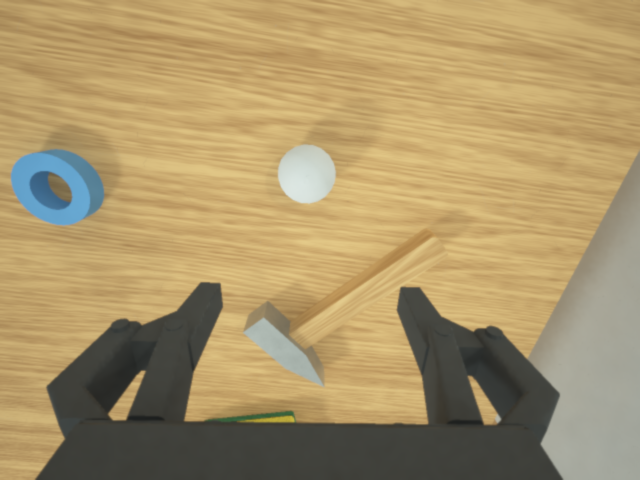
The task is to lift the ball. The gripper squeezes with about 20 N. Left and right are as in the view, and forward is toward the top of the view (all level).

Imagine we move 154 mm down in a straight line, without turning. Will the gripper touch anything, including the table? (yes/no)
no
